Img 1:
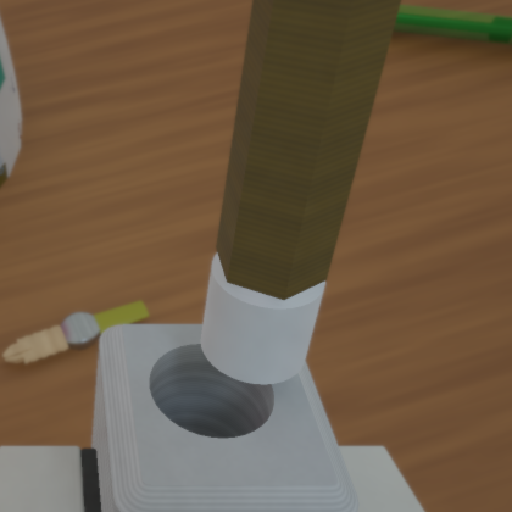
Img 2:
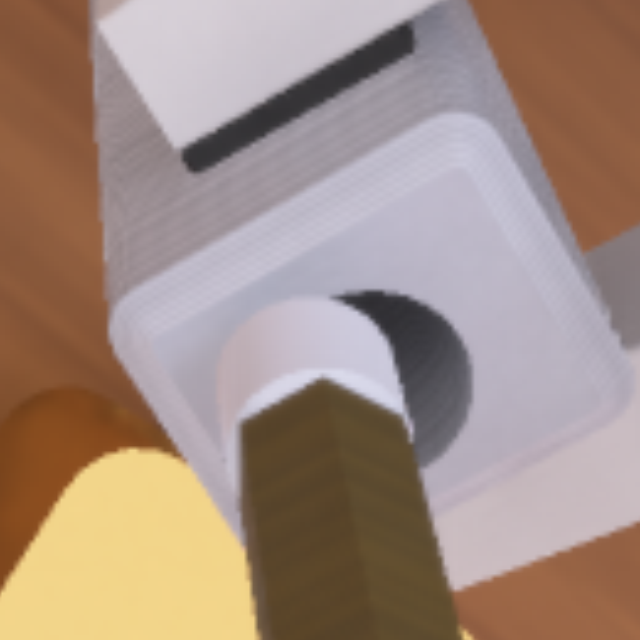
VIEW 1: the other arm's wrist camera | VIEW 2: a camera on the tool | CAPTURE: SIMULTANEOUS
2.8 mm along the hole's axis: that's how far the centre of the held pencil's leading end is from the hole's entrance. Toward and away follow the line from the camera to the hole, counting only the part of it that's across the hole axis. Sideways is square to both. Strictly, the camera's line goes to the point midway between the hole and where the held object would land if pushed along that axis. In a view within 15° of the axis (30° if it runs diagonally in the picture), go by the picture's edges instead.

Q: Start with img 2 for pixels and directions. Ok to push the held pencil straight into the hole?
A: No. Move the held pencil 3.3 mm right and 3.2 mm away from the camera. Then slide it straight in.
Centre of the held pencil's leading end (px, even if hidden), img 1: (251, 353)
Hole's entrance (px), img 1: (211, 388)
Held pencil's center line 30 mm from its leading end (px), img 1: (307, 76)
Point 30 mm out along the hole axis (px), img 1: (266, 123)
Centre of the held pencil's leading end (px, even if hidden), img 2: (303, 372)
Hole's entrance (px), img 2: (366, 390)
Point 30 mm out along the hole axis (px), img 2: (426, 631)
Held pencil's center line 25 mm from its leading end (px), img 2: (345, 581)
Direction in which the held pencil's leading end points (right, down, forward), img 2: [0.02, -0.47, 0.88]
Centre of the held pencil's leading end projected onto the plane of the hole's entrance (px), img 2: (299, 354)
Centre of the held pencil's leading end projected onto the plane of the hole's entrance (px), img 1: (246, 372)
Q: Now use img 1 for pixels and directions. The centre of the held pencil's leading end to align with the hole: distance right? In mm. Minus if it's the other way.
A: -3.0
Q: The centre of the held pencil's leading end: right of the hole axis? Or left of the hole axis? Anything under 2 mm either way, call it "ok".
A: Right
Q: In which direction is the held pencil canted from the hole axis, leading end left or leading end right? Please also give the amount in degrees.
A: Right, 2 deg
